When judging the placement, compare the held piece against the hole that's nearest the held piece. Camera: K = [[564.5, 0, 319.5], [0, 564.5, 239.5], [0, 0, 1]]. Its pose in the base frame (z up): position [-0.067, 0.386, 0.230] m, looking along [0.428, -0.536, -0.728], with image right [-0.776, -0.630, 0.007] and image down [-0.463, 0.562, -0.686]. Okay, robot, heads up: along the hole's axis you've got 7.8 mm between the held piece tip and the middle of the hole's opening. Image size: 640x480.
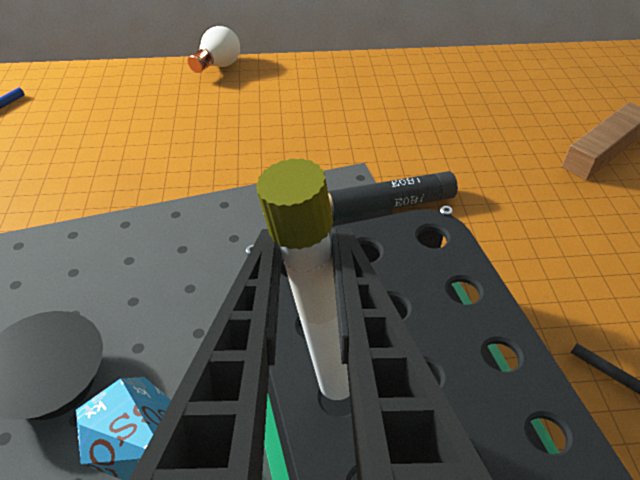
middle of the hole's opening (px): (339, 396)
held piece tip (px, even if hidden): (338, 384)
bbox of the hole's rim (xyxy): [320, 379, 358, 414]
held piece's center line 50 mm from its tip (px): (317, 294)
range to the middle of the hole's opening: 20.1 cm
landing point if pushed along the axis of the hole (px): (337, 395)
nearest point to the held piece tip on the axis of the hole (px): (340, 385)
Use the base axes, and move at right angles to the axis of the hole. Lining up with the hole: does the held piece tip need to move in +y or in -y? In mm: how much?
0 mm
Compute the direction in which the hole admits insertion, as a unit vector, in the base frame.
[0.00, 0.00, -1.00]
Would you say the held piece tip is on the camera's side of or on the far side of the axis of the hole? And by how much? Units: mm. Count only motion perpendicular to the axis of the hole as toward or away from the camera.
0 mm
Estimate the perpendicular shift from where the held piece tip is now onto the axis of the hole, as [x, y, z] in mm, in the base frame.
[-0.8, -0.2, 0.0]
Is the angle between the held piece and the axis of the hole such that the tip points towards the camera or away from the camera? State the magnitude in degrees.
away, 1 degree
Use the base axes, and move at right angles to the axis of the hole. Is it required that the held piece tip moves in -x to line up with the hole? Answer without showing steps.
yes
